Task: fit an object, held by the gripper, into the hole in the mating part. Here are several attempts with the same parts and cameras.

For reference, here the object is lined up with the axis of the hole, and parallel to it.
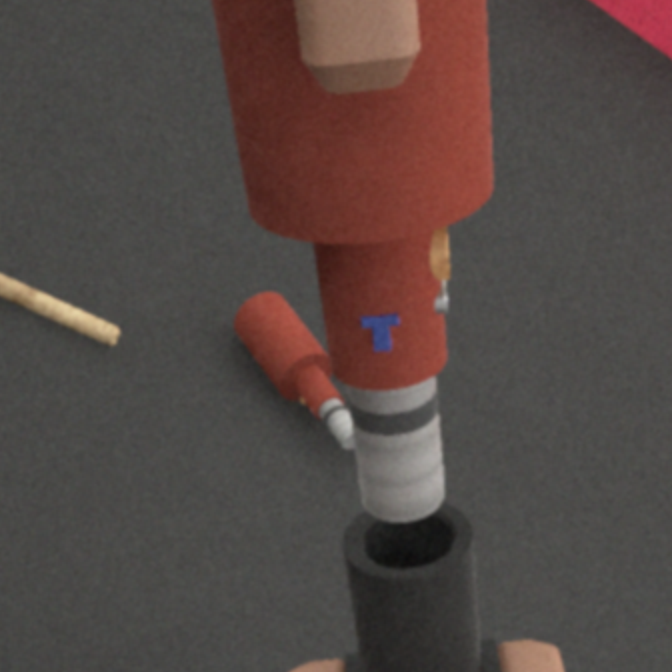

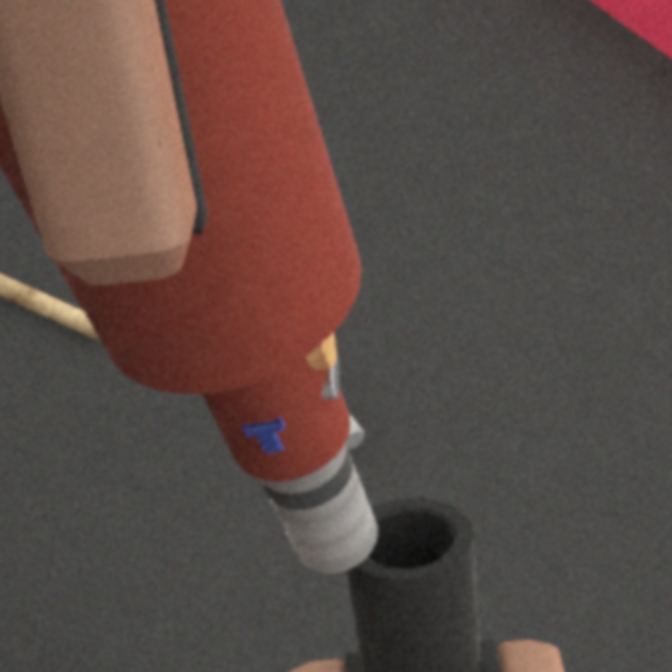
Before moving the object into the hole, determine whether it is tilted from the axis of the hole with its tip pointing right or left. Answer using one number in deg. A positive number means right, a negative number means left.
+9

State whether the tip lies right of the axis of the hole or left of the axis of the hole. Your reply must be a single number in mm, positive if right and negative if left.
-5.9

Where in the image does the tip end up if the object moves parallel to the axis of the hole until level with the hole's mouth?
[341, 570]

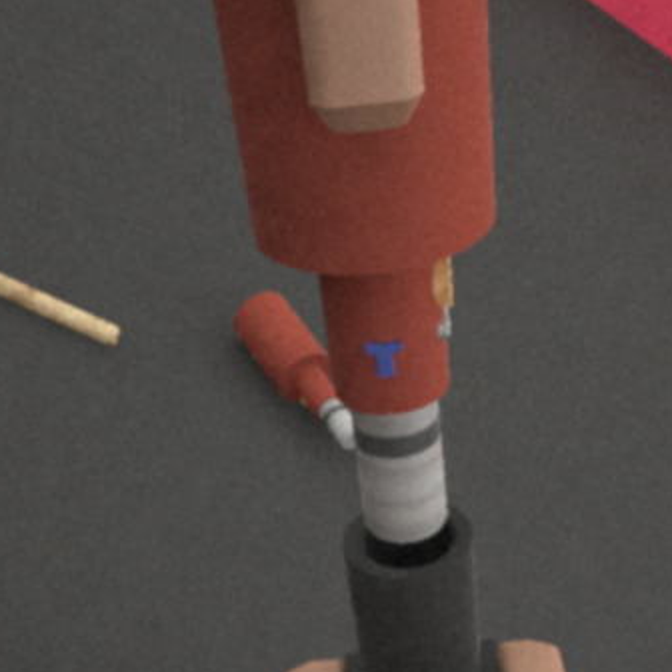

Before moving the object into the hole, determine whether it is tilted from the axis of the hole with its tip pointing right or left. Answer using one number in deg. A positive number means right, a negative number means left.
0

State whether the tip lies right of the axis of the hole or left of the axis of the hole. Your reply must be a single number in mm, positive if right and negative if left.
0.0

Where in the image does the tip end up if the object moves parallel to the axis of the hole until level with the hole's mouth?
[408, 536]

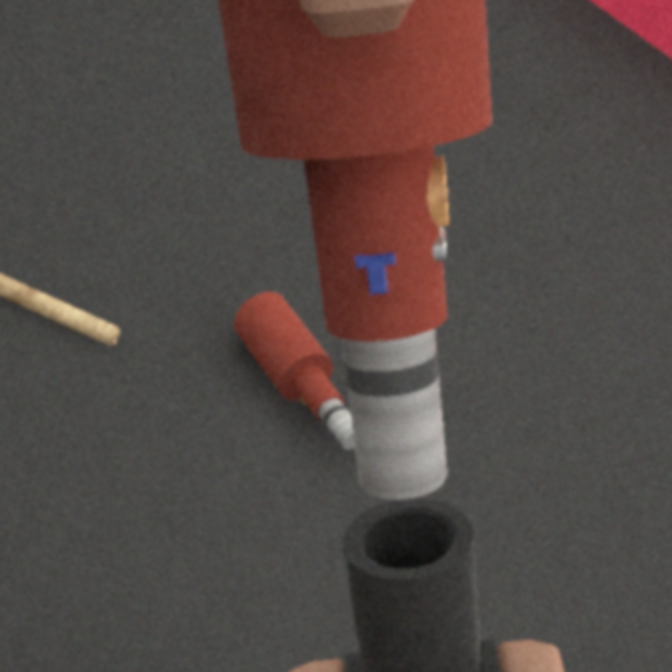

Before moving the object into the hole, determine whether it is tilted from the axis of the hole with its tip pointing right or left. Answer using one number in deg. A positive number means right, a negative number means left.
0

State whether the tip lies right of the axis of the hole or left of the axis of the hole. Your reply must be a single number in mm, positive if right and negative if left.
+0.1

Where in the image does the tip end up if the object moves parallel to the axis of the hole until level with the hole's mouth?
[412, 561]

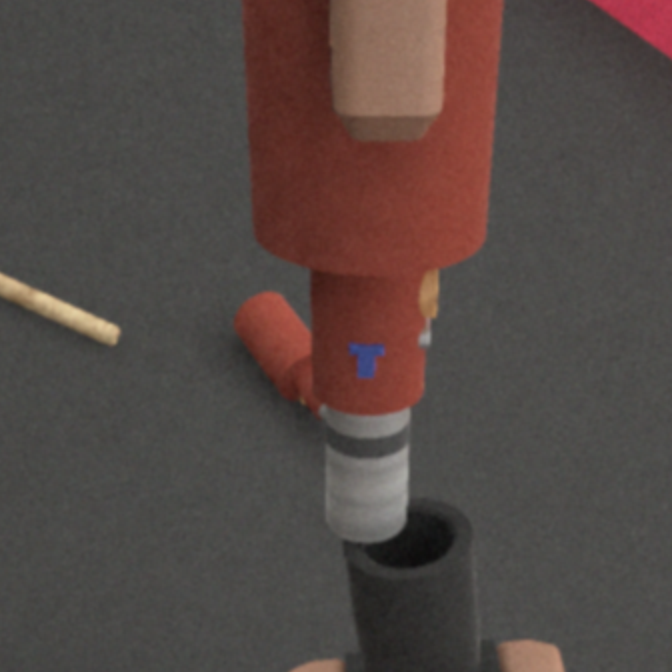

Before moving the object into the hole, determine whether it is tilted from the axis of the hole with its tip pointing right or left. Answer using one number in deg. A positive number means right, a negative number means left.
-7

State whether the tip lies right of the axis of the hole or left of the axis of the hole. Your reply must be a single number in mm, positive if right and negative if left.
-3.4

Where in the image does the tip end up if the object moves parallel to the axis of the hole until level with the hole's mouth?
[366, 524]

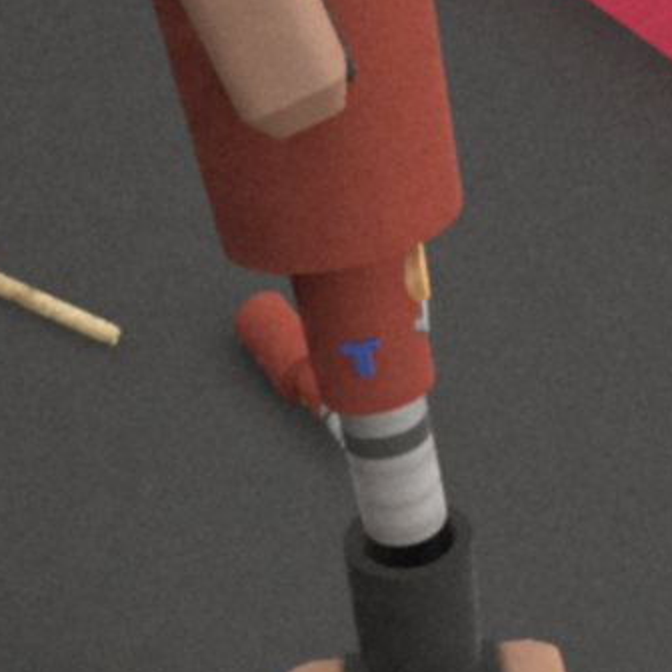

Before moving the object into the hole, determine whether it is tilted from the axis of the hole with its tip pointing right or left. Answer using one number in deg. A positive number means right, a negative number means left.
+5

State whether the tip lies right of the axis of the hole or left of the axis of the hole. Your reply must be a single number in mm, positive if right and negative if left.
0.0

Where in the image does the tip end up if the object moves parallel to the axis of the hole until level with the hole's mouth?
[408, 547]
